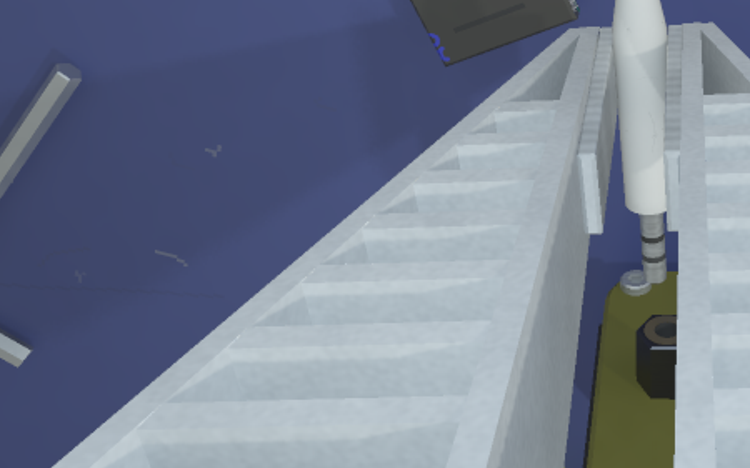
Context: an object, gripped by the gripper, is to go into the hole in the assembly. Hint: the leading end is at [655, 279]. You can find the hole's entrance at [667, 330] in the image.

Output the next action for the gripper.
Swing the object's back end 2.7° right, pivoting on its leading end. Move the object 1.8 mm right and 1.3 mm to the far side. Then guide it straight in.
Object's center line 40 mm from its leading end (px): [639, 35]
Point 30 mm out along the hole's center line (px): [666, 164]
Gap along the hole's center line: 10.7 mm
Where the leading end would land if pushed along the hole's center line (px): [655, 335]
